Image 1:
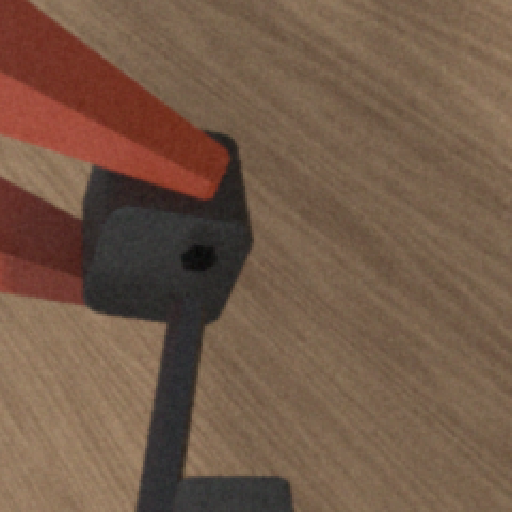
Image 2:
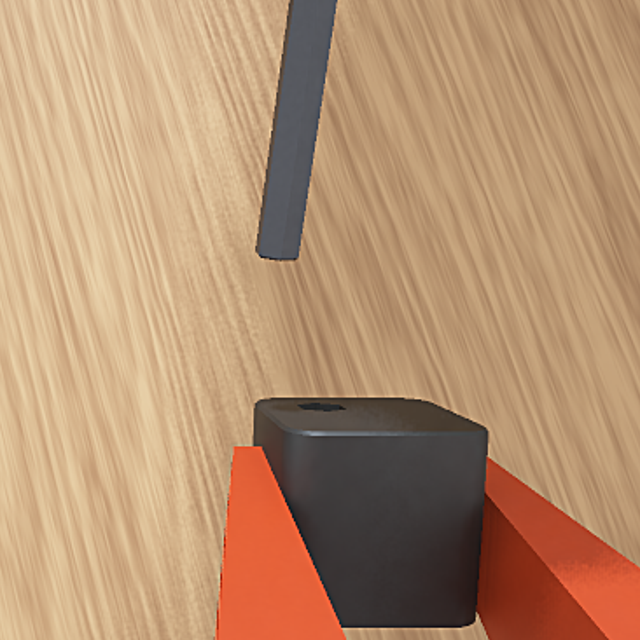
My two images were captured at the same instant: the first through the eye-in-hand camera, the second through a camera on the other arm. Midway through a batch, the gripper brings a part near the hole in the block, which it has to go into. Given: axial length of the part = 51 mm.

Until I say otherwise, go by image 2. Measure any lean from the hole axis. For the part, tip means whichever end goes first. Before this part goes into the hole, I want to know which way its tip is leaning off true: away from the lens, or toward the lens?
Away from the lens

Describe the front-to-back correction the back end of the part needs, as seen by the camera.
Leaning away from the camera

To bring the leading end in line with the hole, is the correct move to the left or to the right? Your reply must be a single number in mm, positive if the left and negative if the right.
-5

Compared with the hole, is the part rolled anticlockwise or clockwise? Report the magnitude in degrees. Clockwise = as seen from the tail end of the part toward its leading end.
Clockwise, 1°

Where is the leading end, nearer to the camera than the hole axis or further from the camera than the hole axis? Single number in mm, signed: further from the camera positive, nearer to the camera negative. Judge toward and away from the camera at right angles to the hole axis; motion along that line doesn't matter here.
-6

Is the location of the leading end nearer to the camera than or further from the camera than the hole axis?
Nearer
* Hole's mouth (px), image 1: (198, 258)
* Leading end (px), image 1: (188, 307)
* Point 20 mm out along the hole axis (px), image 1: (211, 369)
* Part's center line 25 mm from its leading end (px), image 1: (162, 477)
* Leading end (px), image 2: (276, 257)
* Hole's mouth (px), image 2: (321, 407)
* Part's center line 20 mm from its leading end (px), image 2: (305, 52)
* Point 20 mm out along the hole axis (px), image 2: (329, 223)
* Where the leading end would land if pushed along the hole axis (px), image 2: (270, 414)
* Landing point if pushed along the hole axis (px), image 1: (179, 216)

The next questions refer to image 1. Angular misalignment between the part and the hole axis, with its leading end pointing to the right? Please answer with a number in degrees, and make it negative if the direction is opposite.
+11

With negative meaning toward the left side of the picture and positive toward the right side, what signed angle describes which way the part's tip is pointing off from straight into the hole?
+11°

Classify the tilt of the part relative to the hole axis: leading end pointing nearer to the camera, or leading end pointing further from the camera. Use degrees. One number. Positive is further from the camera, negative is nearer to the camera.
0
